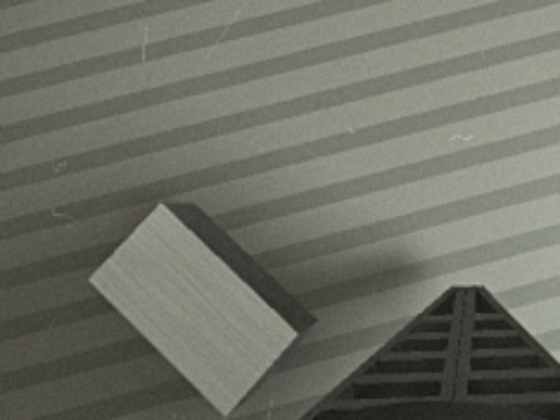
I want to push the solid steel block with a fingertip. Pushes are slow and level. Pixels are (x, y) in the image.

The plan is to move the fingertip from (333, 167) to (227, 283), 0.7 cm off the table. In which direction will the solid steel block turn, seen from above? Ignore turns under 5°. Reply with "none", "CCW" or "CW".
none
